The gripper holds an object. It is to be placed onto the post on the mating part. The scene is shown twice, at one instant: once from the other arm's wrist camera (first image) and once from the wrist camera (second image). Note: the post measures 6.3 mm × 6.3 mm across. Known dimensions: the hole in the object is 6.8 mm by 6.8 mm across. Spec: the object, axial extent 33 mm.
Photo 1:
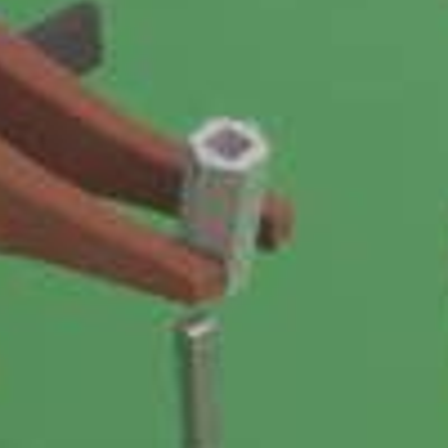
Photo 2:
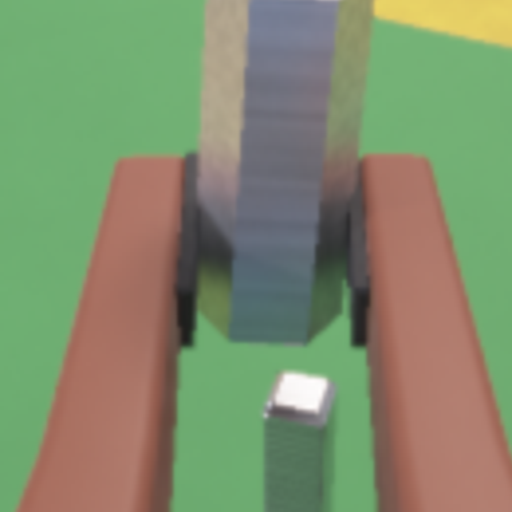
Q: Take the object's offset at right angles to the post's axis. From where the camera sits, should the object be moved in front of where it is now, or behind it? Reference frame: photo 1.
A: in front
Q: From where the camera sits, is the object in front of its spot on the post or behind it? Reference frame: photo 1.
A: behind
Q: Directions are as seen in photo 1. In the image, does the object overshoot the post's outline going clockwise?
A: No.
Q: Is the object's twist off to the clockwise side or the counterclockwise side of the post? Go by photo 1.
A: counterclockwise
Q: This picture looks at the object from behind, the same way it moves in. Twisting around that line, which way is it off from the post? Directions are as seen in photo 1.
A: Counterclockwise.
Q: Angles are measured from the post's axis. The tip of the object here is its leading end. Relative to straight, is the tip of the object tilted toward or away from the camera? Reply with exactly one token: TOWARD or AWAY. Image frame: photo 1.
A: AWAY
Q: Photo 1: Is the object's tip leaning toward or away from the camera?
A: It's leaning away from the camera.
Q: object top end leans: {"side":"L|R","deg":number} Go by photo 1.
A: {"side":"R","deg":7}
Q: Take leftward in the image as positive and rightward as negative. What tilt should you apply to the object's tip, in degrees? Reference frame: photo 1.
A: -7°
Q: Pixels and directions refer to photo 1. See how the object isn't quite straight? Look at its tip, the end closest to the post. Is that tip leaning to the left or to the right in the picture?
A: Left
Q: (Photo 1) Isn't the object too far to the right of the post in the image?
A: Yes
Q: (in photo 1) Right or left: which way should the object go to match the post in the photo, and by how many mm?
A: Left, 3.5 mm
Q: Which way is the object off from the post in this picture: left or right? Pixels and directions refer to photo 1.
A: right
